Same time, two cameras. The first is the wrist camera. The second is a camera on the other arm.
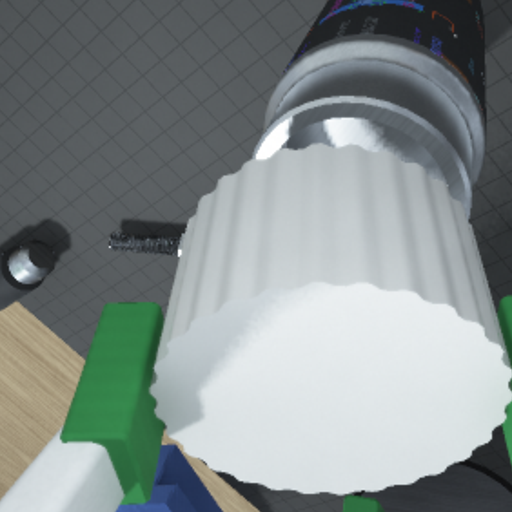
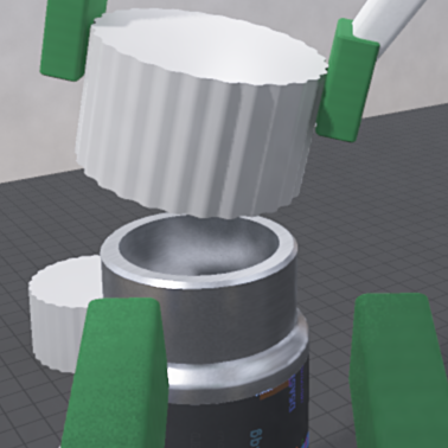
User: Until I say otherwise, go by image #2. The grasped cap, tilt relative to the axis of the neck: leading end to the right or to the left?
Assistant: left
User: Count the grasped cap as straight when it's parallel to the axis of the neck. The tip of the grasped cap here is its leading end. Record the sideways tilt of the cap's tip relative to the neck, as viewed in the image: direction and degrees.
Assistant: Left, 11°
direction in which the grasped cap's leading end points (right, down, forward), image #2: [-0.18, 0.92, 0.33]
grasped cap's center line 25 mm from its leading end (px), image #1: (331, 386)
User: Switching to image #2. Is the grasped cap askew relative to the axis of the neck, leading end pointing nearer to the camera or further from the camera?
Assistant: further
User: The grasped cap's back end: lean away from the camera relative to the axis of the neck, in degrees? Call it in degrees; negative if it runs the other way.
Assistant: -7
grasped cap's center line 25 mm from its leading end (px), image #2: (209, 56)
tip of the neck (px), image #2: (199, 242)
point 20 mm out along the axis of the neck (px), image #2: (197, 157)
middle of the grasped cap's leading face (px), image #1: (328, 259)
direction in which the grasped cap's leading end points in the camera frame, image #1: [0.00, -0.59, 0.81]
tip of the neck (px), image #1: (355, 199)
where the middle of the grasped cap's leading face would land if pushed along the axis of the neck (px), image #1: (346, 199)
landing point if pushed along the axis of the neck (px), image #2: (191, 242)
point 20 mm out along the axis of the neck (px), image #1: (337, 265)
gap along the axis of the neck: 18.6 mm
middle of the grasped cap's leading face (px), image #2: (189, 163)
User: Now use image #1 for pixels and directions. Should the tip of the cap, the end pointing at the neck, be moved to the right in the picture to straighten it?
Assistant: Yes
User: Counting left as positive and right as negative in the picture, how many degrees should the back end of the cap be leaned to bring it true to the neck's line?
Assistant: 13°
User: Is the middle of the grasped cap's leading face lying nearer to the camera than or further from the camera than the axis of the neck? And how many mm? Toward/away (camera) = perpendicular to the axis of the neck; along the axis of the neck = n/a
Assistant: further, 0.6 mm
